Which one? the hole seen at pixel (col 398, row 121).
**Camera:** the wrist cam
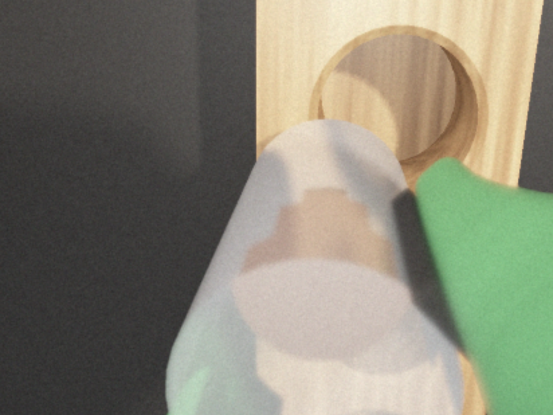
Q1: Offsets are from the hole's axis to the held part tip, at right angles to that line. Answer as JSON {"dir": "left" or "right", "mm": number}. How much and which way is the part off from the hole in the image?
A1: {"dir": "left", "mm": 9}
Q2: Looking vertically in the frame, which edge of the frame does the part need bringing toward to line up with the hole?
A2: The top edge
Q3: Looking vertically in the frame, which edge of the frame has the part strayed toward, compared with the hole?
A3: The bottom edge
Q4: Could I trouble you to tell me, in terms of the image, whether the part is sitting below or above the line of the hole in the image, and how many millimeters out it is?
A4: Below, 9 mm
